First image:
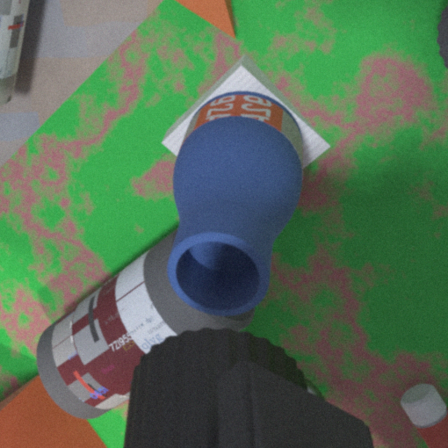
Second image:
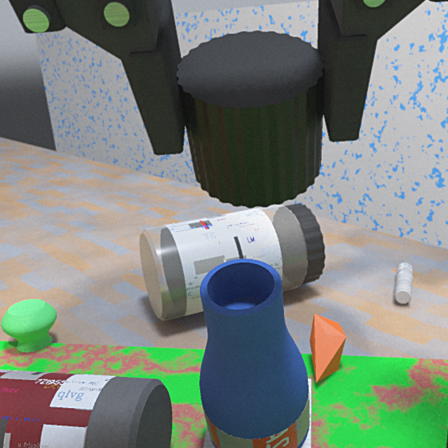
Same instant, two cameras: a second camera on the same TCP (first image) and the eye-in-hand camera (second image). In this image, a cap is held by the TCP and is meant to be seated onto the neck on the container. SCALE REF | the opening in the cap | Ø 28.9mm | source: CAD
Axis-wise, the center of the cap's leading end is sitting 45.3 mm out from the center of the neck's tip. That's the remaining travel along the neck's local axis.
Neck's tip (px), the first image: (217, 276)
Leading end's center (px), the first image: (217, 390)
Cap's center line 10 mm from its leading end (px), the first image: (218, 434)
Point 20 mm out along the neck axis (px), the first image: (206, 328)
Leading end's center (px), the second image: (257, 163)
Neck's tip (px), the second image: (240, 284)
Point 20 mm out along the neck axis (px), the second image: (234, 237)
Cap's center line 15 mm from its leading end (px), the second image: (253, 117)
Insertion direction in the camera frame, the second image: [0.07, 0.78, 0.62]
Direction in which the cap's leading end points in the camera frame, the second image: [0.05, 0.68, 0.73]
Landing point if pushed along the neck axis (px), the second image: (268, 283)
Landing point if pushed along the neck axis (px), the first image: (239, 256)

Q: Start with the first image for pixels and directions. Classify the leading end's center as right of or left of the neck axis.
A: Right

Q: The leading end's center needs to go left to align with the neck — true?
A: Yes

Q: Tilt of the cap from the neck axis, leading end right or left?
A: Left

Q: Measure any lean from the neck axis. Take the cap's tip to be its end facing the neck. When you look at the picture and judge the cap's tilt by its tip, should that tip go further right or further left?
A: The tip should go further right.

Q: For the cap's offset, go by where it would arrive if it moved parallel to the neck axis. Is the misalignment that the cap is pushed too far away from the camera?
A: No

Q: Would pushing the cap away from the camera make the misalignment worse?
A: No

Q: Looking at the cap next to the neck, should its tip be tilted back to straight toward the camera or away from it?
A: Its tip should be tilted back away from the camera.

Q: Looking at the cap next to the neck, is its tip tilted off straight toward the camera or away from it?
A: Its tip is tilted off toward the camera.
